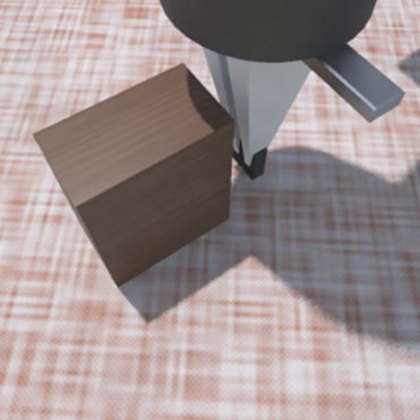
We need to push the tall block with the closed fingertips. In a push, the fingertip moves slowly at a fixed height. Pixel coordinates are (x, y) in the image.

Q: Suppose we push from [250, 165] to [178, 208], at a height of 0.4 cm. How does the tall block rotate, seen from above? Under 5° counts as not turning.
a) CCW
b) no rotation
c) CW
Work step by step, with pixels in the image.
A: In the image, it goes mostly left.
The center of mass is at [147, 183]. Projected to the push's height, it's at [156, 220].
The push's line passes through the center of mass.
Pushing left, through the center of mass, slides it with almost no turn.
Answer: b
